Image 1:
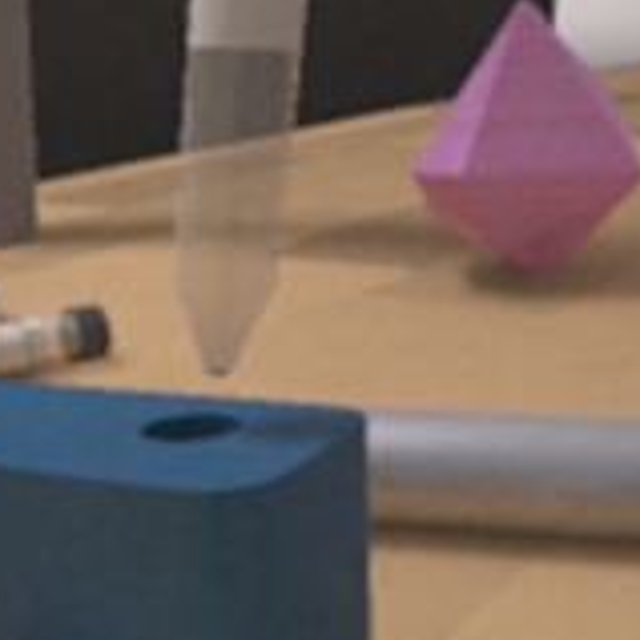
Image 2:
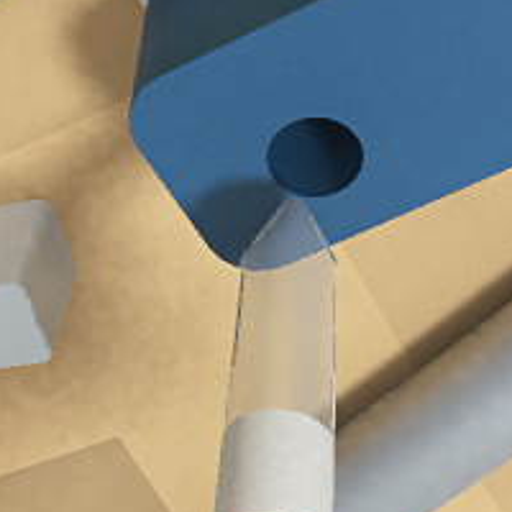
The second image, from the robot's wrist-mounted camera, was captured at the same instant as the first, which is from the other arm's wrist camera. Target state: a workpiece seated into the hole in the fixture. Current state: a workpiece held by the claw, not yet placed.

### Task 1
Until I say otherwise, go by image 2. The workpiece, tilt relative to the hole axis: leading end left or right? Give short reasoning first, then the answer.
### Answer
Leading end at (294, 206)
30 mm back along its center line: (279, 419)
If it were straight, that would be at (302, 393)
The difference has a component of 24.2 px left
At about 10.13 px/mm, that's 24.2 / 10.13 = 2.4 mm
Its rear end leans asin(2.4 / 30) = 5° that way, so its leading end points right
Answer: Right

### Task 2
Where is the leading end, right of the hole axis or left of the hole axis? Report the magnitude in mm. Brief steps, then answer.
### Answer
Leading end at (294, 206), hole at (315, 158)
Gap along the axis ≈ 6.3 mm
Pushed straight in, it lands at (292, 174)
Its miss has a component of 23.3 px left
Scale that way ≈ 8.15 px/mm
Offset = 23.3 / 8.15 = 2.9 mm
Answer: 2.9 mm left

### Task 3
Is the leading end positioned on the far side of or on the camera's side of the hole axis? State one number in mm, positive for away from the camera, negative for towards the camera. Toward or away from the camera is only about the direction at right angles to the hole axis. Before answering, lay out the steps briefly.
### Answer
Image 2: leading end at (294, 206), hole at (315, 158)
Image 1: leading end at (217, 372), hole at (190, 427)
Let g be the gap along the axis, d the offset away from image 2's camera, and s the offset to the right in image 2
s ≈ -2.9 mm
In image 2 it looks 5.5 mm out along the axis: 0.57 g + 0.82 d + 0.01 s = 5.5
In image 1 it looks 5.7 mm out along the axis: 0.96 g + 0.14 d + 0.23 s = 5.7
Solving: g = 6.3 mm, d = 2.4 mm
Answer: +2.4

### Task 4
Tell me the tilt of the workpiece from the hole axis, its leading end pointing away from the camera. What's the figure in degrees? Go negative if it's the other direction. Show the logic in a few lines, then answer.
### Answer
If it were straight, the workpiece would be seen about 37° from end-on
It's seen about 44° from end-on
Its rear end leans 44 - 37 = 7° away from the camera, so its leading end points towards the camera
Answer: -7
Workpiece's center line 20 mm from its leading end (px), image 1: (233, 183)
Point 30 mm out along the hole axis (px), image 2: (327, 329)
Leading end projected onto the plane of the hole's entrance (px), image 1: (221, 427)
